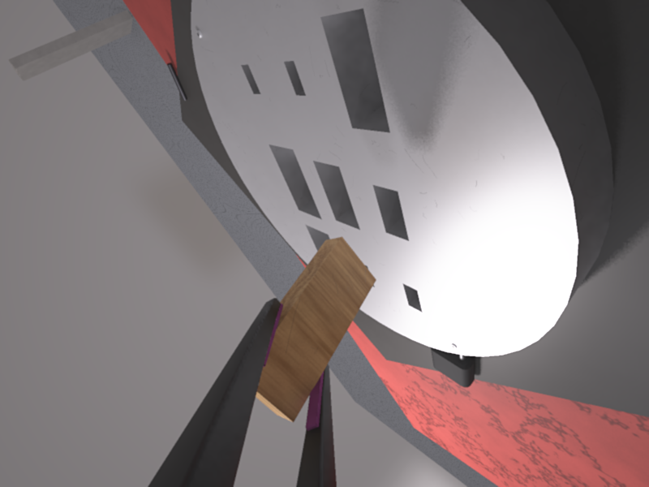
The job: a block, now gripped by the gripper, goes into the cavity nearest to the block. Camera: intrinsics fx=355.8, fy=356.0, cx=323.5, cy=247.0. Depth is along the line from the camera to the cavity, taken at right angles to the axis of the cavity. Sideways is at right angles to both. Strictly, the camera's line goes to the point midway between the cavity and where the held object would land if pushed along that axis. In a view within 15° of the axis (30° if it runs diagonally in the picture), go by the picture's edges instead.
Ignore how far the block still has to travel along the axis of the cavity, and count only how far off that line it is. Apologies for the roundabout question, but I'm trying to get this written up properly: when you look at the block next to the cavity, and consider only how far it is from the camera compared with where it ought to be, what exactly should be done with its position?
Move it farther from the camera

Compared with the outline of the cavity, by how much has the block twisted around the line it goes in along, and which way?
Anticlockwise, 21°.

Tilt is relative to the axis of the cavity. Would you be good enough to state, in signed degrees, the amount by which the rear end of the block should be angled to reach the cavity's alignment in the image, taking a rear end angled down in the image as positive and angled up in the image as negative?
-11°

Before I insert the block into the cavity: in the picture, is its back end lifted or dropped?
Dropped

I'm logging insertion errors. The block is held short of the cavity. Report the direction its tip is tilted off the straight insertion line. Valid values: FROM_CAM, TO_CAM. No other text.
FROM_CAM
